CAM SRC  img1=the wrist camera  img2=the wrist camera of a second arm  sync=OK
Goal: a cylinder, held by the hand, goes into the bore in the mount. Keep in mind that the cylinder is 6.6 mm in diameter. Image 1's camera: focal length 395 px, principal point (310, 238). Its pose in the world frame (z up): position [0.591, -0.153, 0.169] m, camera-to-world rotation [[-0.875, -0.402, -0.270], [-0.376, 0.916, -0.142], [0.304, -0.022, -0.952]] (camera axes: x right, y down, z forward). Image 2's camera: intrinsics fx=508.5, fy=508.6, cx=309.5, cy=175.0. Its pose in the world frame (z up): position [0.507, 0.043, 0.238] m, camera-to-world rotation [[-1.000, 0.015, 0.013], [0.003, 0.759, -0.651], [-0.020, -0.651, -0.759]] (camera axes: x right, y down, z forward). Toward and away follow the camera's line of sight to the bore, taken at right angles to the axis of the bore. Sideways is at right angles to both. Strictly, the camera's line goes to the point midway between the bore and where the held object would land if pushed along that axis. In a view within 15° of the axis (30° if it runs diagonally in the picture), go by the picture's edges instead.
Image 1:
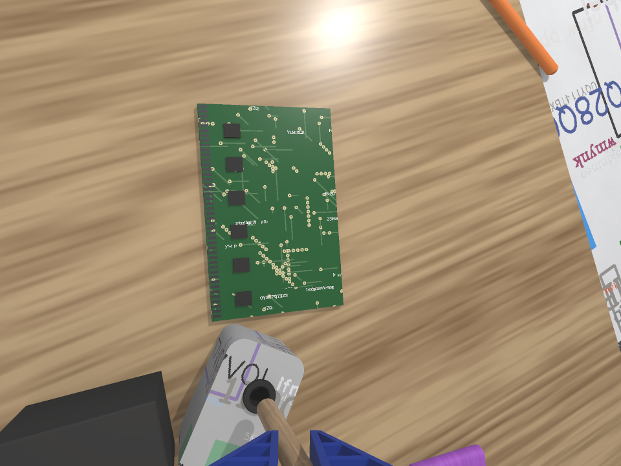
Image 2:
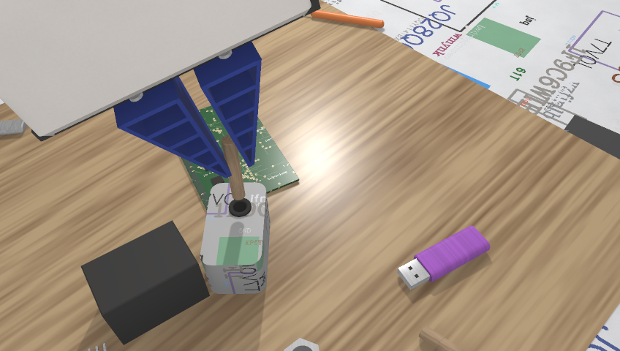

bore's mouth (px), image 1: (259, 397)
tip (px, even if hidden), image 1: (266, 408)
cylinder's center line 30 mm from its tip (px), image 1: (290, 454)
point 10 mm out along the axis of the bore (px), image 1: (265, 408)
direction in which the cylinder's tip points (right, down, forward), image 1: [-0.32, 0.01, 0.95]
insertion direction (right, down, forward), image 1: [-0.30, 0.02, 0.95]
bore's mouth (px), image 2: (239, 206)
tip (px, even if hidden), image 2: (238, 195)
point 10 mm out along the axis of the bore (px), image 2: (237, 193)
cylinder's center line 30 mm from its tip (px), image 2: (231, 154)
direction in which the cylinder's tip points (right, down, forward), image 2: [0.01, 0.65, 0.76]
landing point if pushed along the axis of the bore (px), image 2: (240, 206)
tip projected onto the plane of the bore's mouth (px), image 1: (261, 398)
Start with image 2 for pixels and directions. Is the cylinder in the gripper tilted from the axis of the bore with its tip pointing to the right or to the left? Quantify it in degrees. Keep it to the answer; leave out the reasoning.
left, 1°
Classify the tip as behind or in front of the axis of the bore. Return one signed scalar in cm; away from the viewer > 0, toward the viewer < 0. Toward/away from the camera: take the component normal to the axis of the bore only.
-0.03
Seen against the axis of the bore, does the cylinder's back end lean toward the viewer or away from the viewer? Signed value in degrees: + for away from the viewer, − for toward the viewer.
0
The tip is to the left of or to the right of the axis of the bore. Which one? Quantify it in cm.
right, 0.05 cm
